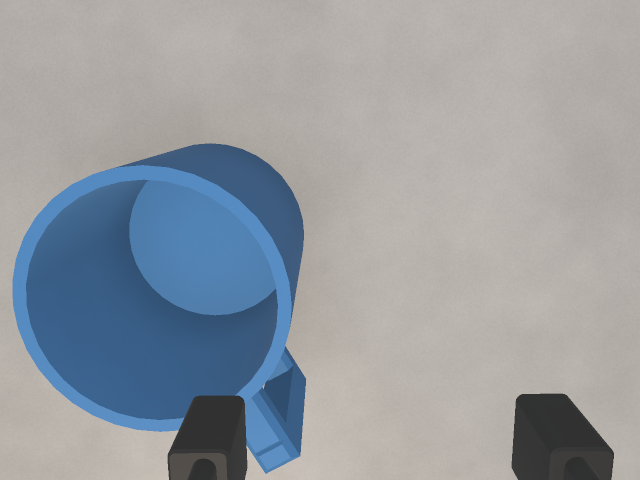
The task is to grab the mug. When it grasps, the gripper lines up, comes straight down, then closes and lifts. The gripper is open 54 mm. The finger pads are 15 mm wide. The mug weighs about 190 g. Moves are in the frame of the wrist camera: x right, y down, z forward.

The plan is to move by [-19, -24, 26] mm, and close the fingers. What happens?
The fingers miss it, and close on air.

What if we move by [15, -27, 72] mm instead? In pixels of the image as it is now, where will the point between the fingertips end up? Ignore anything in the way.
[402, 278]

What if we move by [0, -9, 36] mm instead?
[365, 353]

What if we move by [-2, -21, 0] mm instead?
[368, 329]

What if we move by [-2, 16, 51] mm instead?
[352, 431]

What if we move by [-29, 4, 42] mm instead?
[256, 397]

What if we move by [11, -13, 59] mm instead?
[396, 327]

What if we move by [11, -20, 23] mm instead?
[415, 319]
